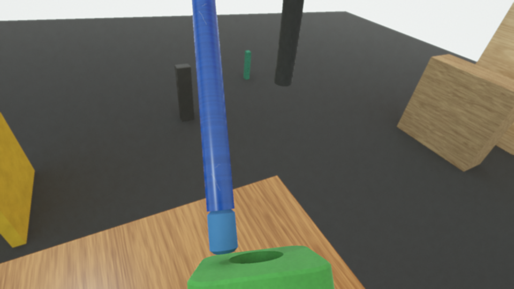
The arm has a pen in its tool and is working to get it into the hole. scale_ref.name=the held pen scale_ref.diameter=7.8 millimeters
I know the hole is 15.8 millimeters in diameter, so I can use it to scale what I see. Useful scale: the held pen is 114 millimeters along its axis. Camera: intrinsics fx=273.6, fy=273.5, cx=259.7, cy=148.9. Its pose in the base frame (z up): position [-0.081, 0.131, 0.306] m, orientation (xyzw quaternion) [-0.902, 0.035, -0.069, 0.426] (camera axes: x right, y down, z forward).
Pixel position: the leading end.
[224, 252]
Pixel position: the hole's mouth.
[256, 256]
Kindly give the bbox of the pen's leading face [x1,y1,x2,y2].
[213, 250, 234, 254]
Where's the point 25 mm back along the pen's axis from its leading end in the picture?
[216, 162]
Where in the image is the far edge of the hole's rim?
[254, 251]
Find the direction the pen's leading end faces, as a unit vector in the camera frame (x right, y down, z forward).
[0.11, 0.98, -0.19]
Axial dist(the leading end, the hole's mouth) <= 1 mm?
no
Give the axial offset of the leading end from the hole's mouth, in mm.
2.7
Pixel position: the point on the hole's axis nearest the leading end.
[255, 246]
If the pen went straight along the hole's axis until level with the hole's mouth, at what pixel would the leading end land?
[225, 262]
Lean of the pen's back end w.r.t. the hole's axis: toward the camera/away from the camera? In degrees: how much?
0 deg
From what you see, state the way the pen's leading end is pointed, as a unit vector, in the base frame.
[0.08, -0.78, -0.63]
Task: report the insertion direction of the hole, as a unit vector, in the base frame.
[0.07, -0.77, -0.63]
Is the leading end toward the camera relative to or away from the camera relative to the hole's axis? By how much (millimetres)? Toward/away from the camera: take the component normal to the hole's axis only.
2.9 mm toward
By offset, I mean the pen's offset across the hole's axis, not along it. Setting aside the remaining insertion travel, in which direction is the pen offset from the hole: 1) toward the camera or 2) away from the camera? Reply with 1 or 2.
1
